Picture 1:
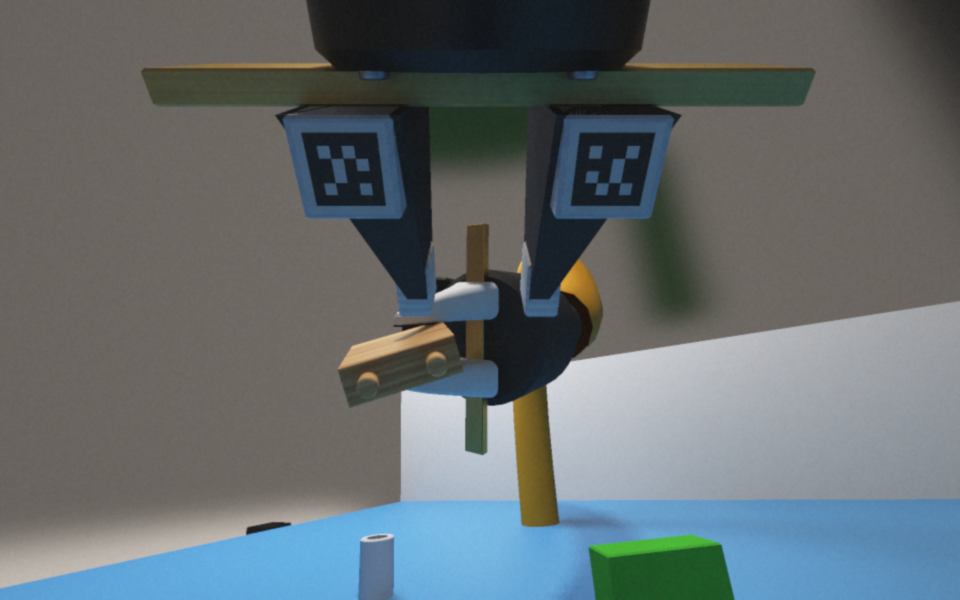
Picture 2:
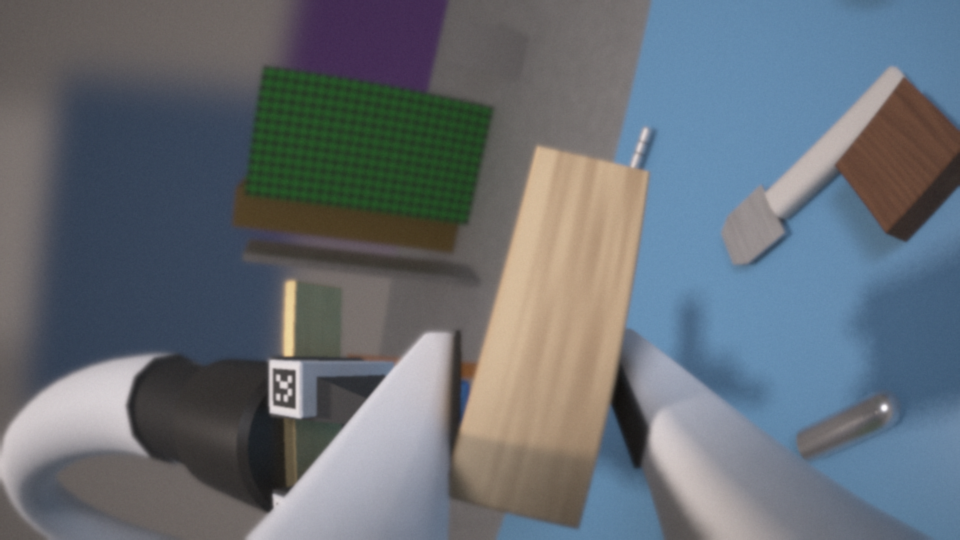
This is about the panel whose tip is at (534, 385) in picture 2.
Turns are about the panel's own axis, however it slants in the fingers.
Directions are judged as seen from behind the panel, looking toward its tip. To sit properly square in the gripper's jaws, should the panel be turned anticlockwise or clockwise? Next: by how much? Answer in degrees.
anticlockwise, 16 deg

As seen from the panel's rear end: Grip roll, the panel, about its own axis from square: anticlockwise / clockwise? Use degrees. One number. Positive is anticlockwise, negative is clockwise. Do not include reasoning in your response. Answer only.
-16

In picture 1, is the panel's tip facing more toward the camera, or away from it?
toward

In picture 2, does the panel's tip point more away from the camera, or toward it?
away

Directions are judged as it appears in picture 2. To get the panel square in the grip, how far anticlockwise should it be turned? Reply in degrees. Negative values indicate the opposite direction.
16

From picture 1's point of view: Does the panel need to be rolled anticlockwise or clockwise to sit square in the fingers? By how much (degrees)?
clockwise, 16 deg
